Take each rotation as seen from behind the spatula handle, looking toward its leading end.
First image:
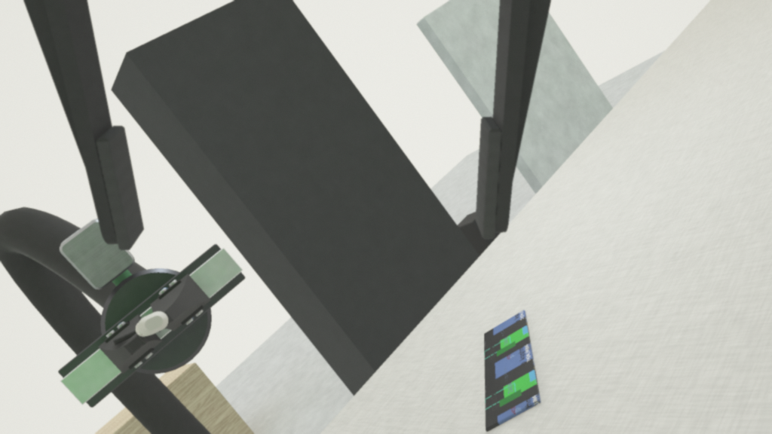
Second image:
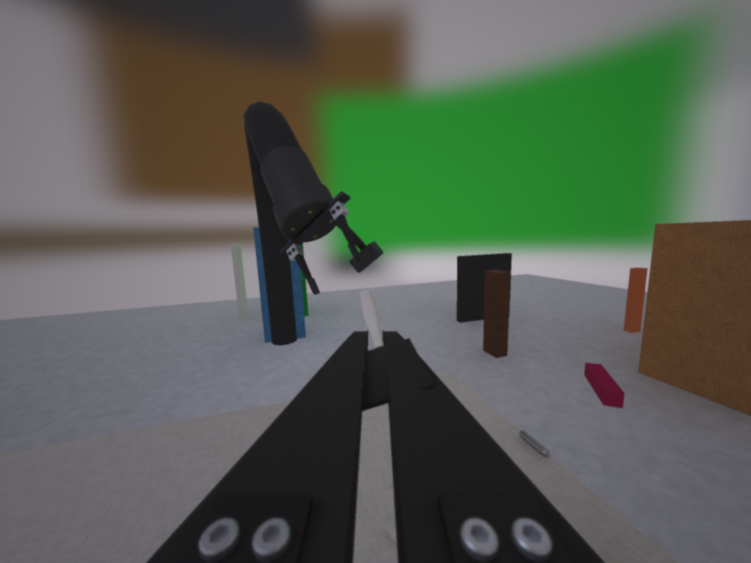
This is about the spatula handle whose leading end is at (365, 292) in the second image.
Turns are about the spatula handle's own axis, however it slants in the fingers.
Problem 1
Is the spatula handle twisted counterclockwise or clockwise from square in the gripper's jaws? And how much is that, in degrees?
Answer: 16° counterclockwise
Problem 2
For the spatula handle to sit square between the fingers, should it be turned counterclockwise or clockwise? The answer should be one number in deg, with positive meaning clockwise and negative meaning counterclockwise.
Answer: 16
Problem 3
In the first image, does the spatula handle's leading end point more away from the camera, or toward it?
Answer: Toward
